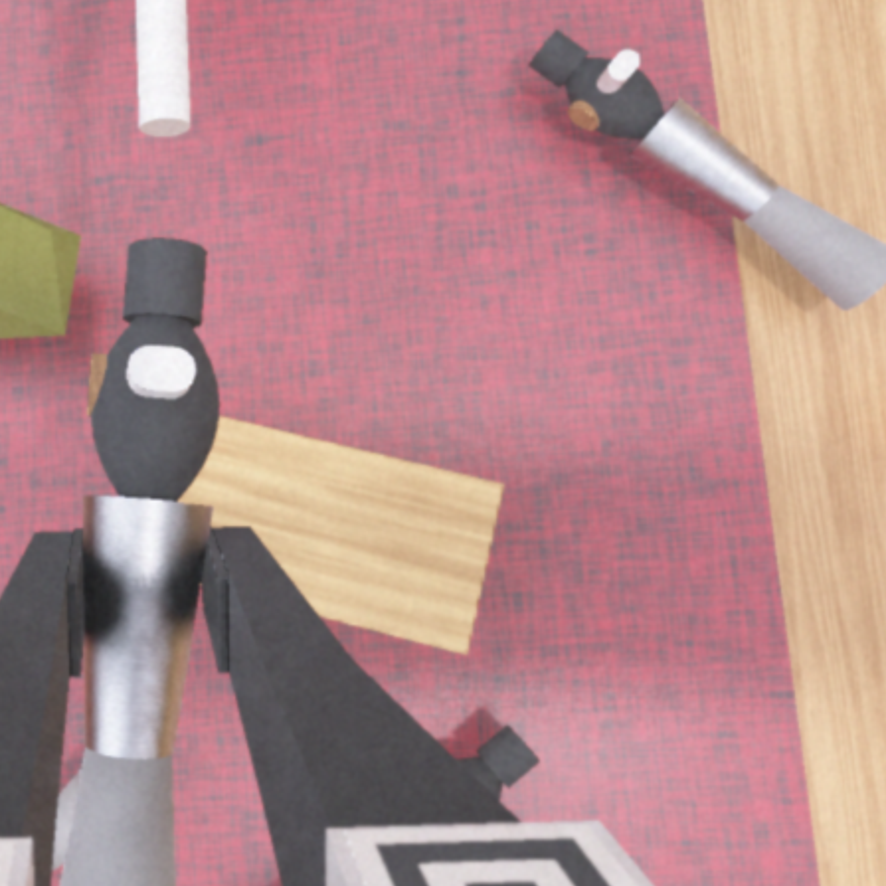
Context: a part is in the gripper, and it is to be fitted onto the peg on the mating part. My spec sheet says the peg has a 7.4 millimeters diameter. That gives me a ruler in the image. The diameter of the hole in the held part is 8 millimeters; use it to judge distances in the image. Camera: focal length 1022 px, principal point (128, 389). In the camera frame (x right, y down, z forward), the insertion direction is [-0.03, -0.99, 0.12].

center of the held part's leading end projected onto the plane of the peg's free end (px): (164, 132)
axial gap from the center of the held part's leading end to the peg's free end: 17.7 mm
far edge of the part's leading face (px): (168, 258)
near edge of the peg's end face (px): (164, 117)
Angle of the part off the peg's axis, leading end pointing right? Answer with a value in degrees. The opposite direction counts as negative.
6
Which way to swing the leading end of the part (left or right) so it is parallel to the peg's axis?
left
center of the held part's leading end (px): (167, 248)
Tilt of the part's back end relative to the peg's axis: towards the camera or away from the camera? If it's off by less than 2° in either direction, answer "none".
none
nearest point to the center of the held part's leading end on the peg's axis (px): (168, 244)
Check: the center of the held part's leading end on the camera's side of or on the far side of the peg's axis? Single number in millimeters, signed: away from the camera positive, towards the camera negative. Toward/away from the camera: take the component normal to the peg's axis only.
2.0
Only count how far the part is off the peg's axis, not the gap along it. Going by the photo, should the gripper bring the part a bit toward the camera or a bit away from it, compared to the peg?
A bit toward the camera, 2.0 mm.
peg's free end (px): (165, 127)
